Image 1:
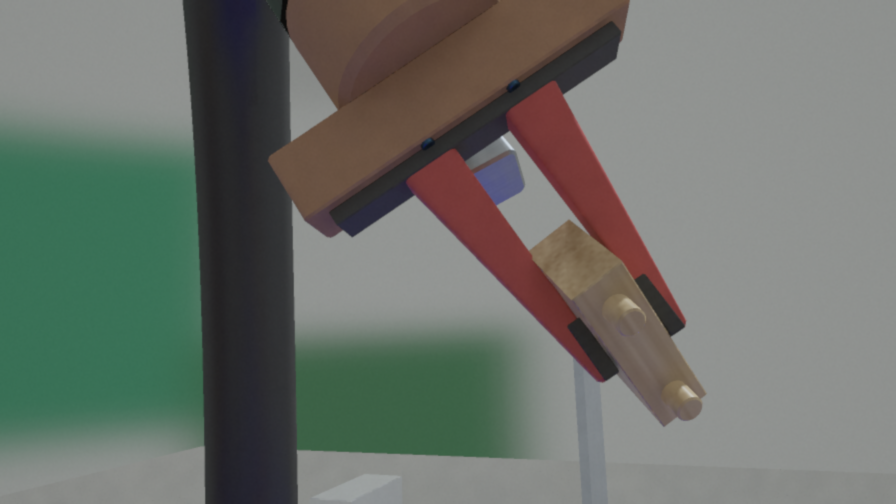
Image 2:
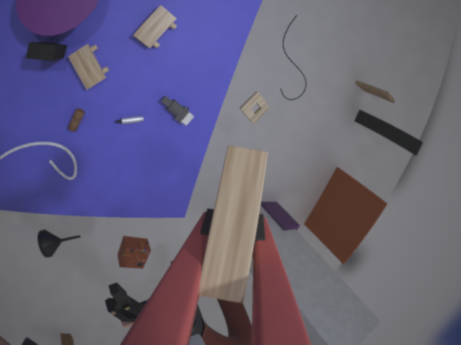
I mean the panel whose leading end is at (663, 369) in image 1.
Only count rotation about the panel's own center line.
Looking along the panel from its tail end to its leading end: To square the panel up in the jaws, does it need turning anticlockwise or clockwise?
Anticlockwise
